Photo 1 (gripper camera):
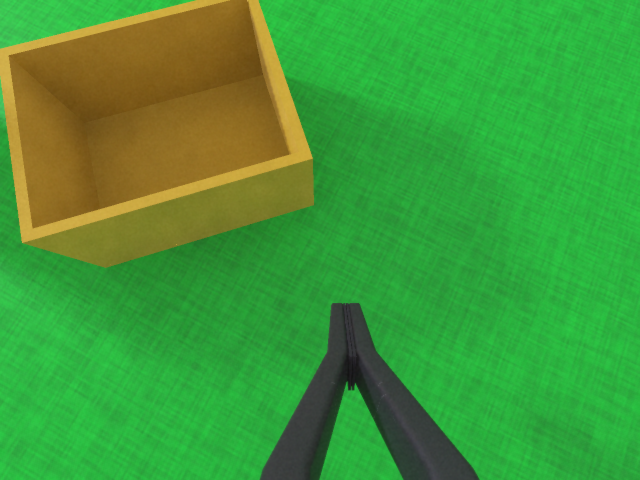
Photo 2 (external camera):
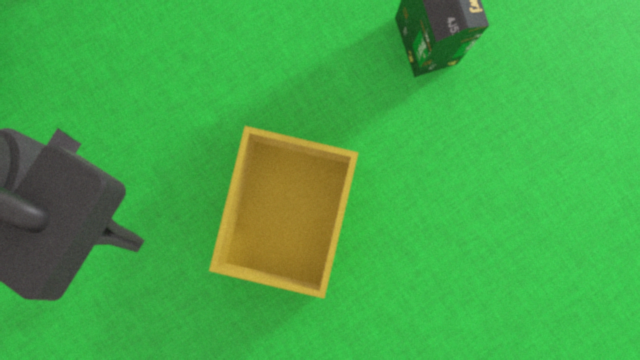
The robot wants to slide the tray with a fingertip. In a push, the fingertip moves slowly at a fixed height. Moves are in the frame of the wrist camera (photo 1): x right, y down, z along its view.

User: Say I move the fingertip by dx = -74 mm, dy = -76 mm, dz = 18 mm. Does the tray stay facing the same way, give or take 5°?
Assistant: Yes
